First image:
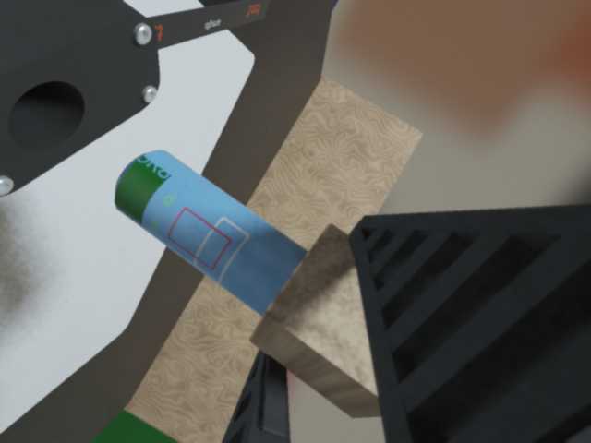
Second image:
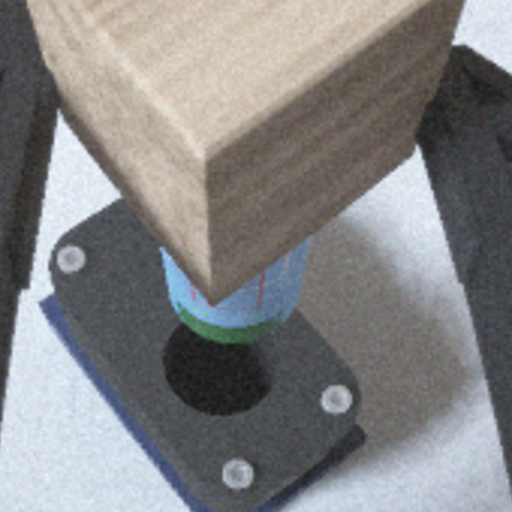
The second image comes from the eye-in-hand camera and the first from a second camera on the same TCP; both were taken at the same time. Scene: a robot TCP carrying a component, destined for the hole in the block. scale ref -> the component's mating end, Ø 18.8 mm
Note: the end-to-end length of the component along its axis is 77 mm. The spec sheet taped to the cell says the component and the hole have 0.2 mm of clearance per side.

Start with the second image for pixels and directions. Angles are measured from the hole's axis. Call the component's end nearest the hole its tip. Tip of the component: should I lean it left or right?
Left.
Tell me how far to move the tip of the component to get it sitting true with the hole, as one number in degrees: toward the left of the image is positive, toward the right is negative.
2°
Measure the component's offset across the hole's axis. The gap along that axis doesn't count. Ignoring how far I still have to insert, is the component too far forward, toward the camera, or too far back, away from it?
It's too far back.
